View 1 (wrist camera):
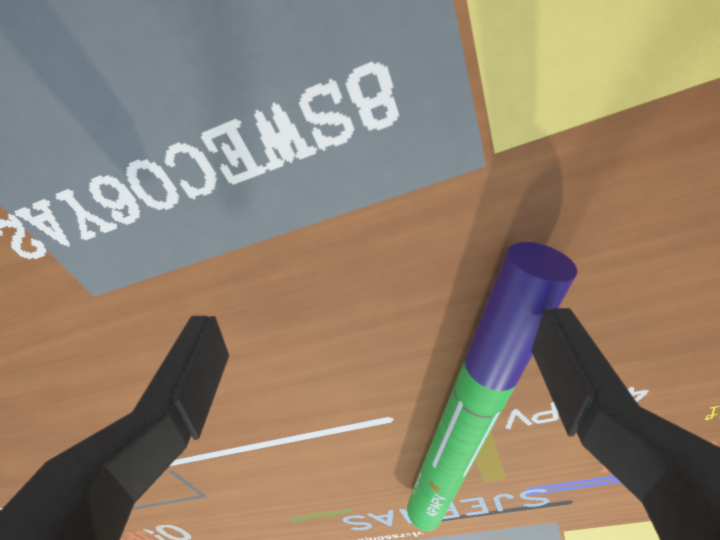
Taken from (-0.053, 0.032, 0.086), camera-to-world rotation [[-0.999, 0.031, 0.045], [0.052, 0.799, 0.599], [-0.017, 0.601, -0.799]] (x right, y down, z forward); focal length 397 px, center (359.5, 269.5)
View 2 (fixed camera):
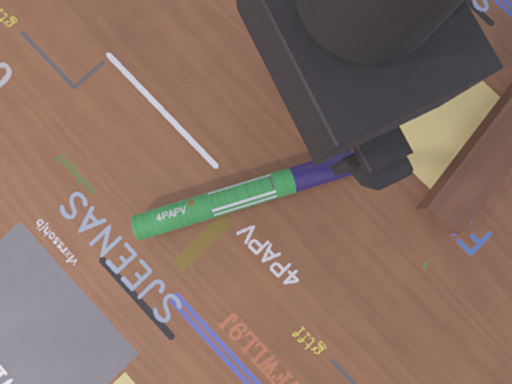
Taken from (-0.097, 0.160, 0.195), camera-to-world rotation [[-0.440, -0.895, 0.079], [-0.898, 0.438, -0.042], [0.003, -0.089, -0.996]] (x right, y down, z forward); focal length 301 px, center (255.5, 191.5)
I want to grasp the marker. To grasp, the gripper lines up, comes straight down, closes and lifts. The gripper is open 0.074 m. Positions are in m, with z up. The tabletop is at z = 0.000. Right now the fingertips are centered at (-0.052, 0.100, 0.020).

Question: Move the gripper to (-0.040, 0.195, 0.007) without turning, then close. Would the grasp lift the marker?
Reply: No.
